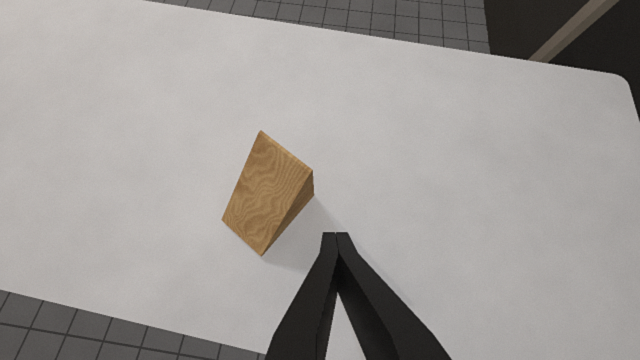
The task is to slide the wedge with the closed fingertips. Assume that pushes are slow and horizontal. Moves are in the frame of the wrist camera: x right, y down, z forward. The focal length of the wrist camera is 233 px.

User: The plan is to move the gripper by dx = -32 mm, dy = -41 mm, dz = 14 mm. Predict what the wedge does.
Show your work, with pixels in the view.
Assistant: The push goes from [335, 250] to [284, 180].
In the view, it goes mostly up.
The center of mass is at [272, 192].
The push's line passes right of the center of mass.
Pushing up, right of the center of mass, turns it counterclockwise.
Answer: It slides, and turns counterclockwise by about 40° (seen from above).
